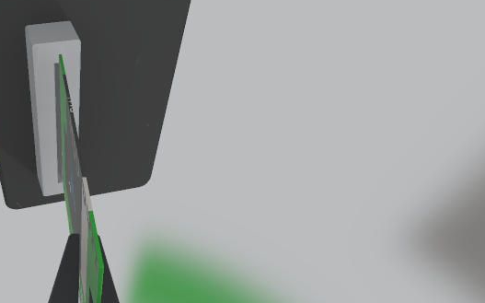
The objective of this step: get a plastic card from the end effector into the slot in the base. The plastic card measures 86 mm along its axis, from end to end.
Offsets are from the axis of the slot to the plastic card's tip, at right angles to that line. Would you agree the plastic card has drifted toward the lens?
Yes
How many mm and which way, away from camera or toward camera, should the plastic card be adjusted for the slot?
5.3 mm away from the camera.
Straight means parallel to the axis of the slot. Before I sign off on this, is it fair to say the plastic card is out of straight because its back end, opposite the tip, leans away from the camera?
No
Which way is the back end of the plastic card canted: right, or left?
It's canted left.
